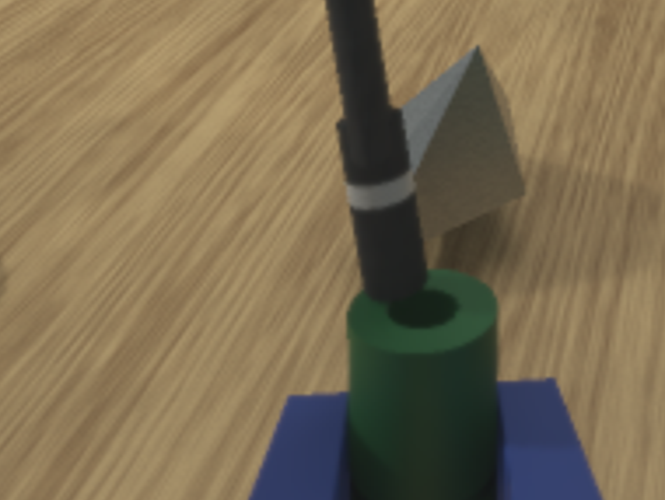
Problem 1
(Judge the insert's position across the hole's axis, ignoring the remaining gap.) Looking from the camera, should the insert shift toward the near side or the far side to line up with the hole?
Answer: Near side

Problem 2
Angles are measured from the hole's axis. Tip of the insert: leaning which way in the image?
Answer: Right

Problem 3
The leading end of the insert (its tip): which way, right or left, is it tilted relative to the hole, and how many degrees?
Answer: Right, 8°

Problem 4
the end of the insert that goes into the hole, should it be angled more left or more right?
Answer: left

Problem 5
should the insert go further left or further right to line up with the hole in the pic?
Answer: further right

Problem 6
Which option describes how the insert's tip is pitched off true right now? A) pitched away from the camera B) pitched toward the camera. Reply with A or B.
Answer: B

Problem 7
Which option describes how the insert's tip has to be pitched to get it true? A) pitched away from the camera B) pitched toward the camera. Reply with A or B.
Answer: A

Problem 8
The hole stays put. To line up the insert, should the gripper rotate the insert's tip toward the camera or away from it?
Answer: Rotate the tip 2° away from the camera.
